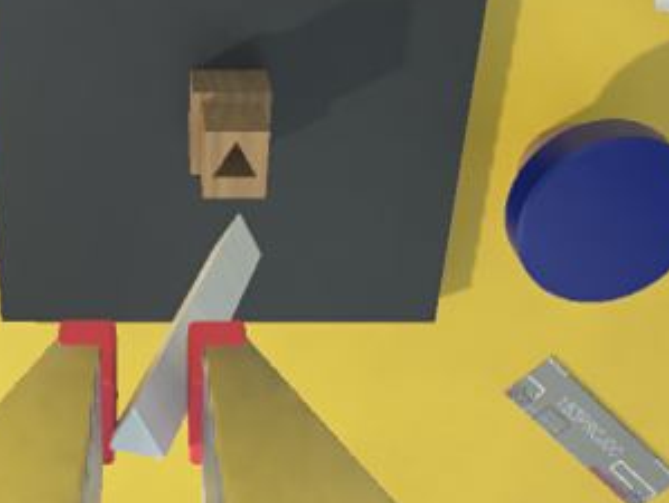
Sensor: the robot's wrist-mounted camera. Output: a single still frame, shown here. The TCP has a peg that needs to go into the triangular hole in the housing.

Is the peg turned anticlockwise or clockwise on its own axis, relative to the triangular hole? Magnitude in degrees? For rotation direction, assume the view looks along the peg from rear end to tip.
0 deg

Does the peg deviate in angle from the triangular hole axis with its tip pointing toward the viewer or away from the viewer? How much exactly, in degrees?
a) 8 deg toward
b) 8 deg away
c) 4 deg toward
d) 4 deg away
d

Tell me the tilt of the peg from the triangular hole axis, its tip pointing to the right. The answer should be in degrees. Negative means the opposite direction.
16

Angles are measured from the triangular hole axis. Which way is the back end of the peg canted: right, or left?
It's canted left.

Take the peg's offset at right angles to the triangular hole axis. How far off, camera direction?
2 mm too close to the camera.
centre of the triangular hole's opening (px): (235, 165)
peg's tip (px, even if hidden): (238, 237)
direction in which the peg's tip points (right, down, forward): [0.28, -0.51, 0.81]
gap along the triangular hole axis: 38 mm
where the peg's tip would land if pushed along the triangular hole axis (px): (226, 155)
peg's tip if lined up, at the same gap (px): (249, 248)
